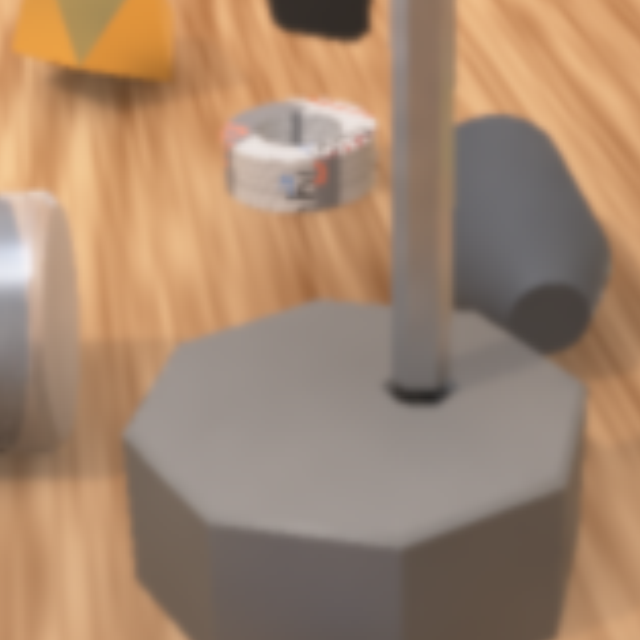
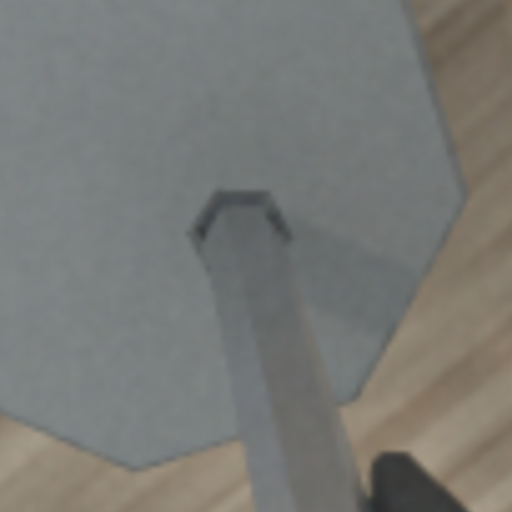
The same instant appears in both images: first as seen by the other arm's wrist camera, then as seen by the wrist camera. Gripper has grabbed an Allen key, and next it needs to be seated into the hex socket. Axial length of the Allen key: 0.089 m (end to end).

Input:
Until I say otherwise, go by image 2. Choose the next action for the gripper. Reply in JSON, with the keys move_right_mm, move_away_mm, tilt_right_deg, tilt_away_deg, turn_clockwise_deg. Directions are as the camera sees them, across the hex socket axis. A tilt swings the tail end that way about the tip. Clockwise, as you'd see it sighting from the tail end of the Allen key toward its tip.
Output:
{"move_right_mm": -0.2, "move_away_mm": -0.1, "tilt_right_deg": 0, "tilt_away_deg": 0, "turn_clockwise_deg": 5}
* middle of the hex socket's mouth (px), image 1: (420, 387)
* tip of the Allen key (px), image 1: (420, 379)
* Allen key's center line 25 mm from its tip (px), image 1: (421, 238)
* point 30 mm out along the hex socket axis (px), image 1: (421, 217)
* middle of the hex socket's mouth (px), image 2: (239, 235)
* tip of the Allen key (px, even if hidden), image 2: (241, 238)
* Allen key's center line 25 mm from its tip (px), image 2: (262, 314)
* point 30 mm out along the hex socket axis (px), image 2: (263, 327)
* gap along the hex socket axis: 1.3 mm
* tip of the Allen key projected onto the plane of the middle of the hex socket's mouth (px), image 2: (241, 235)
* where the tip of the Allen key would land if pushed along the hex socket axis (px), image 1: (420, 386)
